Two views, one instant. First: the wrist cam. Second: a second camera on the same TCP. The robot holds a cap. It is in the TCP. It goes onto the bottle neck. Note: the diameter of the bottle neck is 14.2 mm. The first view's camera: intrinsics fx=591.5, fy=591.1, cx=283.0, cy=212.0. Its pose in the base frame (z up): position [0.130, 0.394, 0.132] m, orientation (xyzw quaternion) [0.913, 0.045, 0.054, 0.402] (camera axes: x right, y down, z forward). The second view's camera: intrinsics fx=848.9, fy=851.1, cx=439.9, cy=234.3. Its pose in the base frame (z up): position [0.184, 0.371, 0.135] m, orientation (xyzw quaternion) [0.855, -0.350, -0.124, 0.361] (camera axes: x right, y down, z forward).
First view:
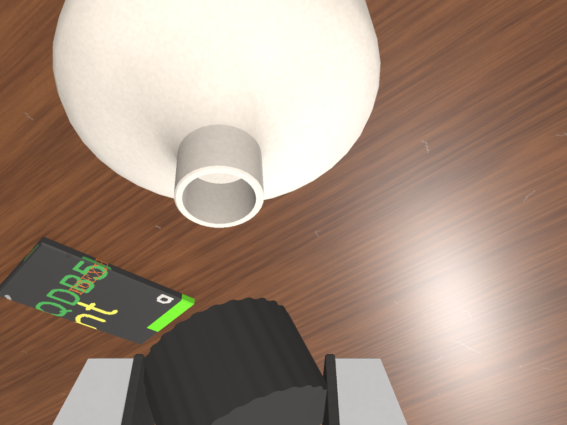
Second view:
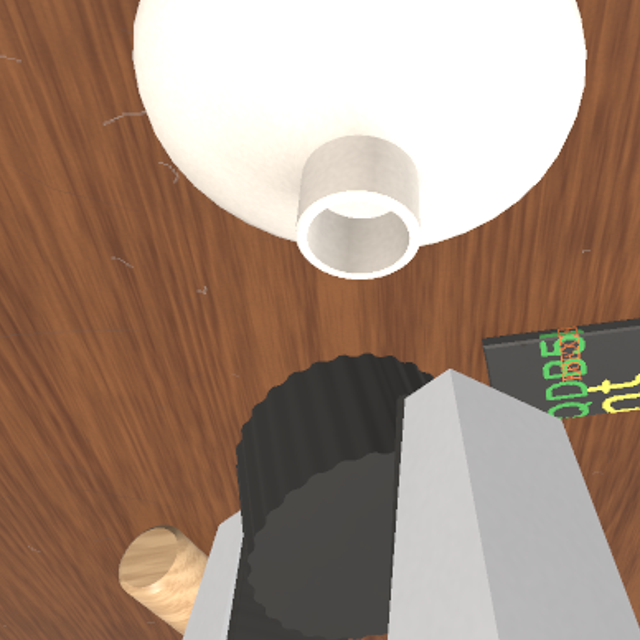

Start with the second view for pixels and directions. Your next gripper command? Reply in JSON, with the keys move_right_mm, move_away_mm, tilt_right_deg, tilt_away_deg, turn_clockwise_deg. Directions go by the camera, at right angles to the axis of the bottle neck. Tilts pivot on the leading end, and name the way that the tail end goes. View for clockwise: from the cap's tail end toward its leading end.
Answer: {"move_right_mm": 0.2, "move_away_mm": 0.3, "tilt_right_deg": -12, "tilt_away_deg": 18, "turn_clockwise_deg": 0}
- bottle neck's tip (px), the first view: [219, 199]
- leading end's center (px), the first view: [218, 349]
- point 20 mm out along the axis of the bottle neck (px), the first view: [217, 306]
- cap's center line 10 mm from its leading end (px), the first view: [248, 419]
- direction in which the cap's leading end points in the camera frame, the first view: [-0.42, -0.68, 0.60]
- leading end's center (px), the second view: [349, 445]
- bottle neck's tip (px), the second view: [358, 239]
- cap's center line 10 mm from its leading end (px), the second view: [371, 527]
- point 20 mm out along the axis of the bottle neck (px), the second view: [352, 385]
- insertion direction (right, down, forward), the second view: [-0.04, -0.70, 0.71]
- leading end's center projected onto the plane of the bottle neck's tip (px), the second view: [357, 237]
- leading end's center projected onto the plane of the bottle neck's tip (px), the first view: [220, 198]
